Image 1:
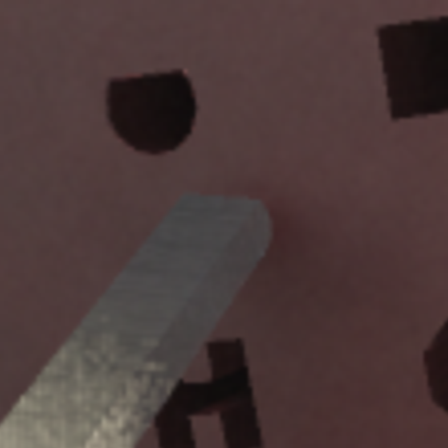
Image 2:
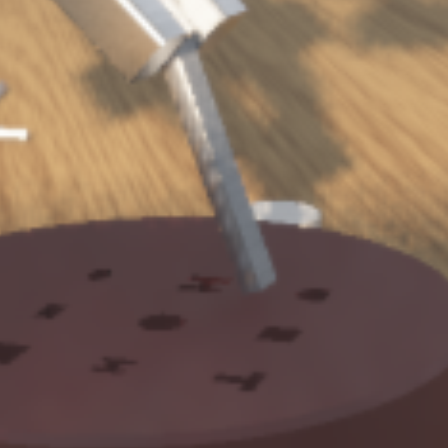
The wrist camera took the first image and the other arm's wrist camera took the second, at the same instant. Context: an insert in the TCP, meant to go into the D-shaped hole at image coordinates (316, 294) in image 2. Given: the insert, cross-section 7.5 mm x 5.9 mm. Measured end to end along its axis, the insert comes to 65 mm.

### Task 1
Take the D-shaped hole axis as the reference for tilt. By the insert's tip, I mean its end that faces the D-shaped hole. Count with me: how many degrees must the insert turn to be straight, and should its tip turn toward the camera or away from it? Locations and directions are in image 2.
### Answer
8 degrees, away from the camera.
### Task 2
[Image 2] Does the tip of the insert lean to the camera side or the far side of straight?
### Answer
It leans to the camera side, by 8°.
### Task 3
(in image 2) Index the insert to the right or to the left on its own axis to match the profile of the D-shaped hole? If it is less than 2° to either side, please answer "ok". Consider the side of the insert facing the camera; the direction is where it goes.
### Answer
Right
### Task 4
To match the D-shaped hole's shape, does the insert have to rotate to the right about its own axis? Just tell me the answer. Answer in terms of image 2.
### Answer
Yes
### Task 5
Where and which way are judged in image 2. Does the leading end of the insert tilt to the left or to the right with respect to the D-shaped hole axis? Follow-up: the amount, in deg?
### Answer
Right, 19°
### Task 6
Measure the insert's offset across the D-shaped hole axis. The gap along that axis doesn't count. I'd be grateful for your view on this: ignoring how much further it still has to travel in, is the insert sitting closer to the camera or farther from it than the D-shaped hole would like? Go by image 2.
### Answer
closer
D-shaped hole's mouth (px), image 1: (149, 104)
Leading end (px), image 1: (225, 221)
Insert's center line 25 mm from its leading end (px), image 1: (102, 389)
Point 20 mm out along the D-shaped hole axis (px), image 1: (30, 117)
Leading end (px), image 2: (260, 286)
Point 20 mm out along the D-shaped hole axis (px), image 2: (316, 196)
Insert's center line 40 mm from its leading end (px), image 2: (190, 90)
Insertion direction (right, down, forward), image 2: [0.04, 0.90, 0.43]
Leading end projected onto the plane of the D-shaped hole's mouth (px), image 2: (260, 299)
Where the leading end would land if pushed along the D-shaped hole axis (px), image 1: (238, 217)
